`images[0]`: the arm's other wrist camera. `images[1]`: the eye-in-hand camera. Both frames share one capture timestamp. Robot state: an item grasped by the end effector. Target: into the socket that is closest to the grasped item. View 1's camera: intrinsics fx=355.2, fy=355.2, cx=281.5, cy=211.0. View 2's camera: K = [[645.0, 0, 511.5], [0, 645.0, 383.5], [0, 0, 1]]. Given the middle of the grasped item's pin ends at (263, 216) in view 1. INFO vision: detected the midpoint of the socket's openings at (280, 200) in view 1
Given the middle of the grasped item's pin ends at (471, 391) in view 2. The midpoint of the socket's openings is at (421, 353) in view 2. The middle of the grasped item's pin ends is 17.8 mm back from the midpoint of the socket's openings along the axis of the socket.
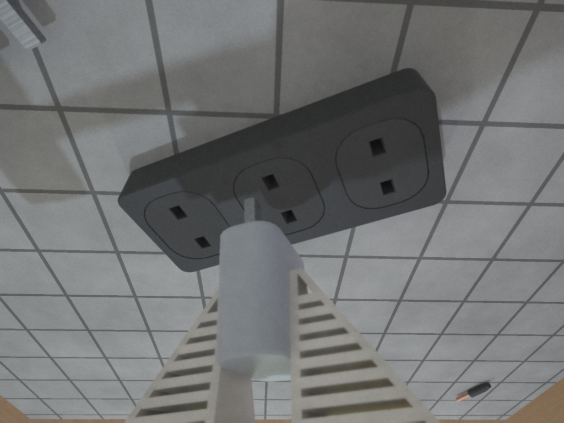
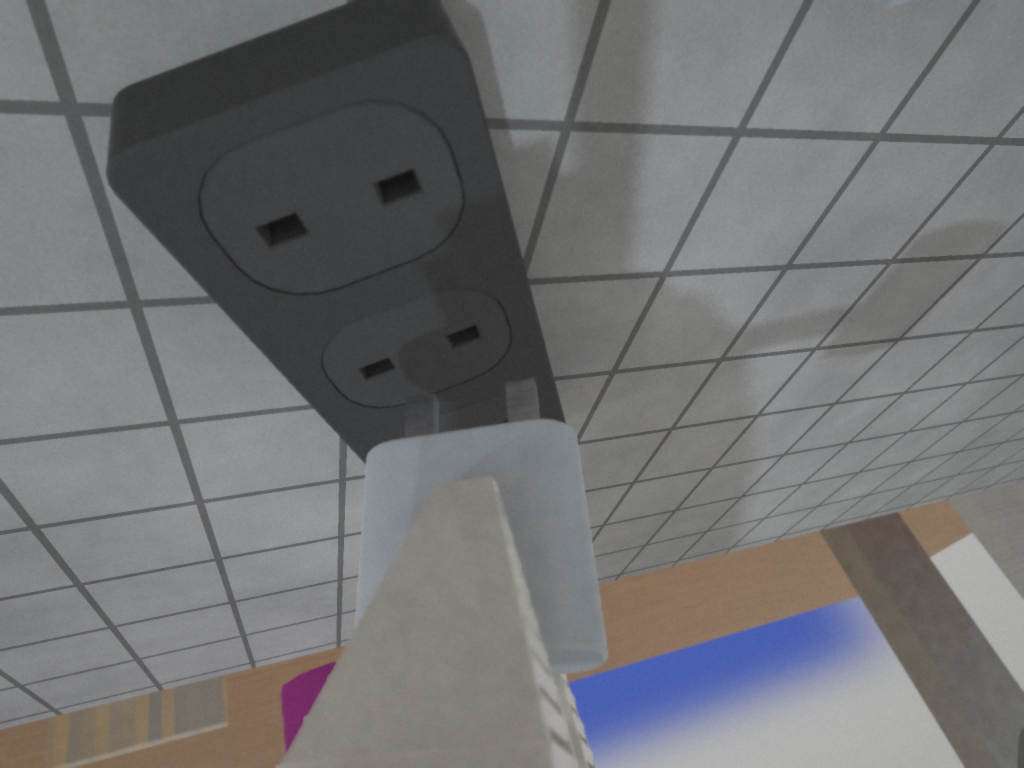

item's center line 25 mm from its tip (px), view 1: (266, 274)
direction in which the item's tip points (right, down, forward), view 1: [-0.07, -0.82, 0.57]
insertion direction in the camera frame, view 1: [-0.01, -0.67, 0.74]
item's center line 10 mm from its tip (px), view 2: (472, 430)
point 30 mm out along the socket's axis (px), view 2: (451, 459)
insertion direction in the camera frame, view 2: [-0.29, -0.78, 0.55]
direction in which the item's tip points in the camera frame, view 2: [-0.07, -0.82, 0.57]
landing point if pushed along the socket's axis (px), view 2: (451, 331)
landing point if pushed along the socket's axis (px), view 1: (264, 188)

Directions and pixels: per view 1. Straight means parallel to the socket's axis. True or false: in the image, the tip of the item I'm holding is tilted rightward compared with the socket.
False

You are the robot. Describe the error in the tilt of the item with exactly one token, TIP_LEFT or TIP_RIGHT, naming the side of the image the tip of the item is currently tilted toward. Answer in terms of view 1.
TIP_LEFT

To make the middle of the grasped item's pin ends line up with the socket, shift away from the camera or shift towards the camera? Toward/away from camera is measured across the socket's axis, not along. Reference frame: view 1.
away

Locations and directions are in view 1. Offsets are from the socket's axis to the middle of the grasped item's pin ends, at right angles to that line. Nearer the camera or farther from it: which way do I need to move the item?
Farther from it.

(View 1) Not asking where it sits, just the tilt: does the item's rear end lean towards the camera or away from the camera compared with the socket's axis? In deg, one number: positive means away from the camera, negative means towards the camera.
13

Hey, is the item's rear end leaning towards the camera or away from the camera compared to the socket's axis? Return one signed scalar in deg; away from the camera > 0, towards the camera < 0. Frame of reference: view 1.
13

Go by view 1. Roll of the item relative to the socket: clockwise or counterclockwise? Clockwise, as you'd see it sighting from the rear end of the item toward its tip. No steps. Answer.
clockwise

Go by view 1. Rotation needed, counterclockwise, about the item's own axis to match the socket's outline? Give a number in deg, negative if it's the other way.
2

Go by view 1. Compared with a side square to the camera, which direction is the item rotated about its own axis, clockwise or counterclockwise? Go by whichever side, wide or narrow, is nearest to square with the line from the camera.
counterclockwise

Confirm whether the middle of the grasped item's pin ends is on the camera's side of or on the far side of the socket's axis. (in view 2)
camera's side
